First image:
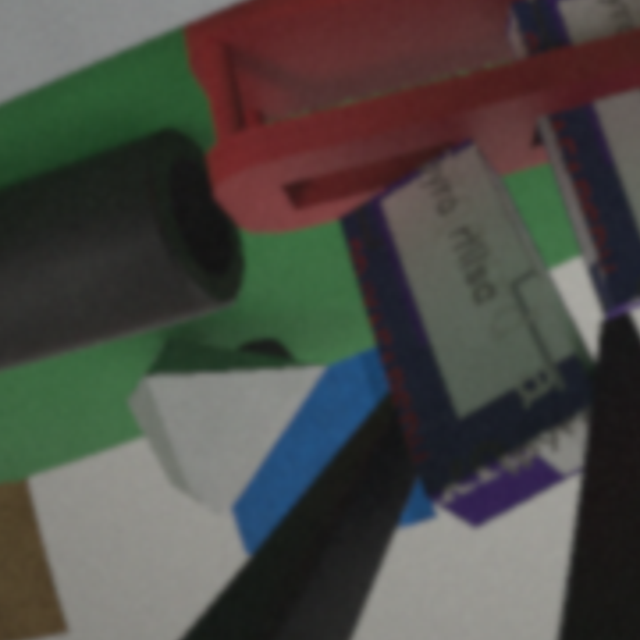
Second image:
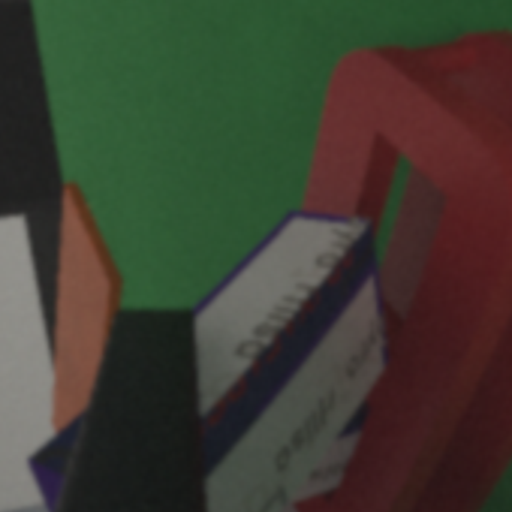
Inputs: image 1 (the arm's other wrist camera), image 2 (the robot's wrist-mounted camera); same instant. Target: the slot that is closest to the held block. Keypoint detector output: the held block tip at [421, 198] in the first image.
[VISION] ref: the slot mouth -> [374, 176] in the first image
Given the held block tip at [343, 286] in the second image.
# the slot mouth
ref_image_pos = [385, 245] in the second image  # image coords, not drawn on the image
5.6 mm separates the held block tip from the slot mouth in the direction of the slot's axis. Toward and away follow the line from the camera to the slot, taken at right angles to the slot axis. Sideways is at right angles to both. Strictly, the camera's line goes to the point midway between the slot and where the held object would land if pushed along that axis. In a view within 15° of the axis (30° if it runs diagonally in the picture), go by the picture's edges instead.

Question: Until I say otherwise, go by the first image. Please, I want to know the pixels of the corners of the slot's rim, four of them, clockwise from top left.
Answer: [279, 185], [460, 138], [460, 168], [295, 211]
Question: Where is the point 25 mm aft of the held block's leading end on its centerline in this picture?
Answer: [465, 308]
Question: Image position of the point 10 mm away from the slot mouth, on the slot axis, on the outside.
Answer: [390, 233]
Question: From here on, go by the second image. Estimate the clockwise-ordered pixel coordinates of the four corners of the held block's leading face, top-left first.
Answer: [295, 211], [370, 219], [387, 356], [318, 343]
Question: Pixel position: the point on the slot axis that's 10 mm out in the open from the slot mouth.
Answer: [327, 261]
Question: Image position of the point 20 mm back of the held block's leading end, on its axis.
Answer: [273, 371]
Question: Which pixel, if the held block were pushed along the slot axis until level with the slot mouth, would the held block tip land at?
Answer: [374, 277]
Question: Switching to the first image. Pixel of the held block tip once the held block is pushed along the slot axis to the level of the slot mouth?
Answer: [412, 167]
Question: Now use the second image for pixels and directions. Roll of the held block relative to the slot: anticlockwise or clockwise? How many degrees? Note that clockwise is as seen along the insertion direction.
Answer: 20° anticlockwise
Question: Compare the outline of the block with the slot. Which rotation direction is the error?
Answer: Counterclockwise
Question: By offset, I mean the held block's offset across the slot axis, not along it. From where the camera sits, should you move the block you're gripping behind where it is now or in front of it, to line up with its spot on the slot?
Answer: In front
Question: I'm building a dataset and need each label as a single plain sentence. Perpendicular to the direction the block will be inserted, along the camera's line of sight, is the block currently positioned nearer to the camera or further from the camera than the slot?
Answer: It is positioned further from the camera.
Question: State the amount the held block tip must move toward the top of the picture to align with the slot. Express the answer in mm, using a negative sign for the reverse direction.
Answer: 4.1
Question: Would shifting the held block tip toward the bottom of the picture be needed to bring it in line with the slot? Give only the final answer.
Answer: No
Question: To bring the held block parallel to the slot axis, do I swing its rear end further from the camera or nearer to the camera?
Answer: Further
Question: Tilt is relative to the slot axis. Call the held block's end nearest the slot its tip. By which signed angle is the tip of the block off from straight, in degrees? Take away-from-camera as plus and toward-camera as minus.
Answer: +21°
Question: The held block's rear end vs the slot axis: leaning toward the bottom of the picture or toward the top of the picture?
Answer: Down
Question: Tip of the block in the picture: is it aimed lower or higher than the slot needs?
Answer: higher
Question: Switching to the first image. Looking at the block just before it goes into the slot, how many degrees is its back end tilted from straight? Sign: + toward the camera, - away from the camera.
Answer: +32°
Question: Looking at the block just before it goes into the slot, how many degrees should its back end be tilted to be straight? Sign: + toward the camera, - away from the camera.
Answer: -32°
